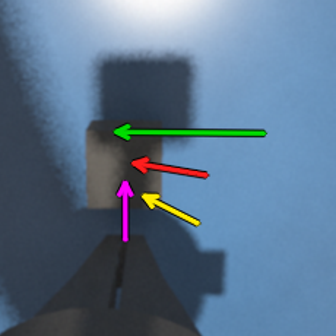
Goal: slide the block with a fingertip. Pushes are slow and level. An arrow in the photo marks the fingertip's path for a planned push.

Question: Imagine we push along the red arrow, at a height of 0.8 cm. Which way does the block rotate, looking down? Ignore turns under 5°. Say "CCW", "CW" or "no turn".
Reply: no turn
